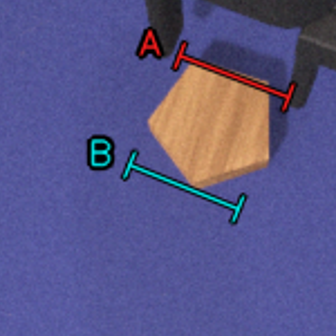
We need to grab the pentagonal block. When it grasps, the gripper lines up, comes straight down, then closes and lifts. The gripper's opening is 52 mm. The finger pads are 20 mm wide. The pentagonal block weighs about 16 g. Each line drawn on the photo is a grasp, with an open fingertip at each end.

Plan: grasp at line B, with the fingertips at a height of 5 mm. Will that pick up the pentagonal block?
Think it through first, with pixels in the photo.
Open fingertips: (129, 165) and (238, 209)
Way in: clear.
The fingers overlap it by 9 mm from their tips.
They only catch its edge, so the first finger pushes it aside.
Answer: No
